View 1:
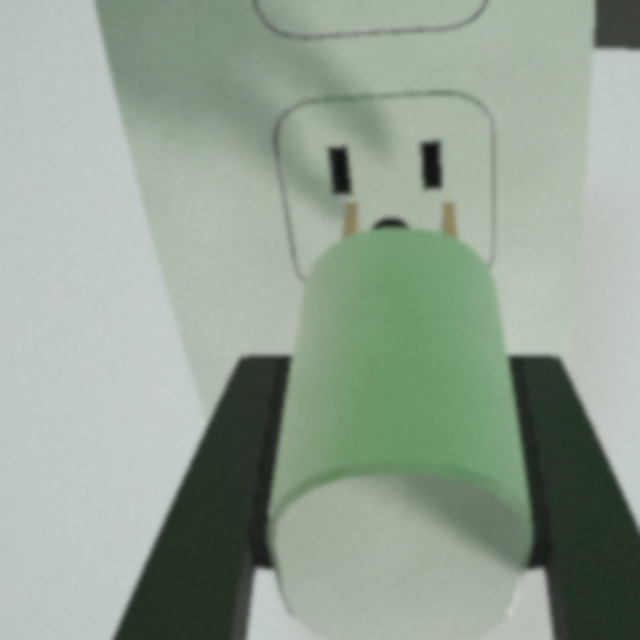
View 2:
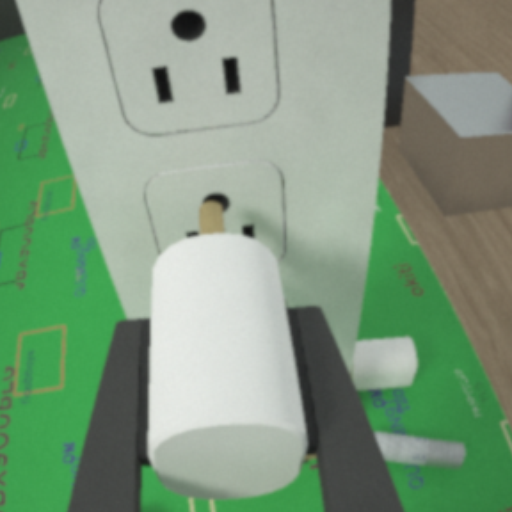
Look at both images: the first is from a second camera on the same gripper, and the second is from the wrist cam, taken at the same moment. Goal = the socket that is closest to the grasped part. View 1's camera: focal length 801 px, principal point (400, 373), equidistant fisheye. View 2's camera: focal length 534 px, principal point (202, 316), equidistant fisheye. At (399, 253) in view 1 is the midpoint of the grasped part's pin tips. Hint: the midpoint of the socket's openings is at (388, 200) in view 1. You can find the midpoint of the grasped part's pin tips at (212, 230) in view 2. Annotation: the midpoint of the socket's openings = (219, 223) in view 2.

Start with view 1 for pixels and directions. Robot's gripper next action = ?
Twist the grasped part 4 deg anticlockwise, as seen from its rear end. Move the grasped part 2 mm to the left and 4 mm nearer to the camera. Then slide it straight in.
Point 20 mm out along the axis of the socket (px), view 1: (386, 280)
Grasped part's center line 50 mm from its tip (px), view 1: (399, 555)
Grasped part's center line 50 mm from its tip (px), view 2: (228, 453)
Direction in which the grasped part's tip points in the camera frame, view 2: [-0.04, -0.77, 0.63]
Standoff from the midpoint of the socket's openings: 7 mm
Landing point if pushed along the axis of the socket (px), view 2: (210, 209)
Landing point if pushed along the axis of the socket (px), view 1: (399, 226)
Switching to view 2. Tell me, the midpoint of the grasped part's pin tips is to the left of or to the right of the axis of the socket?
Left
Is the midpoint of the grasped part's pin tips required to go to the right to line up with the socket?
Yes
